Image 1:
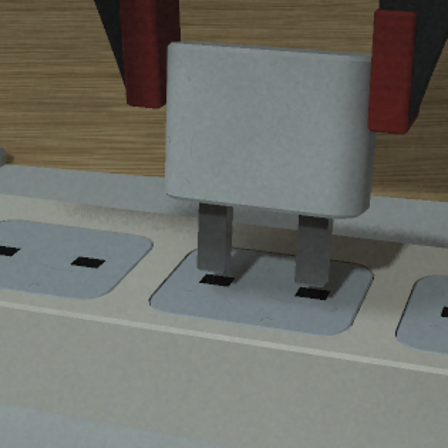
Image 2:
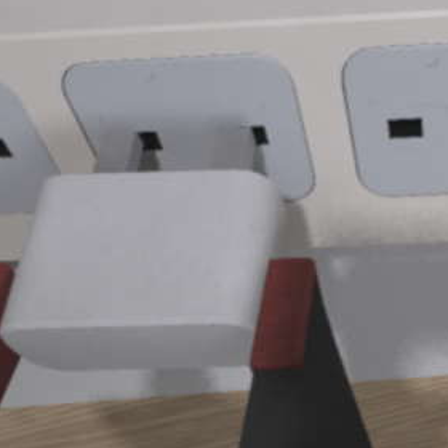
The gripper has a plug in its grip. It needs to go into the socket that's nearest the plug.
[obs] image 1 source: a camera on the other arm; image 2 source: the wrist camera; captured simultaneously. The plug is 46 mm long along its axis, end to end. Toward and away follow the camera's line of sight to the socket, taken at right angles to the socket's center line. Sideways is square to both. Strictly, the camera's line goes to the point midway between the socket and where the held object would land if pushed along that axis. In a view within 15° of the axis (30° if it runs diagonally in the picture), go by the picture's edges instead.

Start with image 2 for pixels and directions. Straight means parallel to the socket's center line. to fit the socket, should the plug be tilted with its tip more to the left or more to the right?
right

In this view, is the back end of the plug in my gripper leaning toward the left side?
No

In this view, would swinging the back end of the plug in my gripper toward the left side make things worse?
No

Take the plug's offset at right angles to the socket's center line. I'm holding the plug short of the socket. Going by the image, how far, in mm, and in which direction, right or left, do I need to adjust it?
3.1 mm, right

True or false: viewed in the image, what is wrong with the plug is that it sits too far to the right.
False

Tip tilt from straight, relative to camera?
10° toward the camera.

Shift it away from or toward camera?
Away

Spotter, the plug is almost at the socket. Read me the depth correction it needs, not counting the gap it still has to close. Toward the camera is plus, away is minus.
-3.4 mm

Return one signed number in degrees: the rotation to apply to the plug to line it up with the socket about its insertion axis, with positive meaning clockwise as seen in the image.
-2

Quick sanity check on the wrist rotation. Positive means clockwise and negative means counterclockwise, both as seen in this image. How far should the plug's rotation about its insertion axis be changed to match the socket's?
-2°

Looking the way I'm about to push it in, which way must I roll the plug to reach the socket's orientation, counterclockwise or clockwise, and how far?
Counterclockwise, 2°.
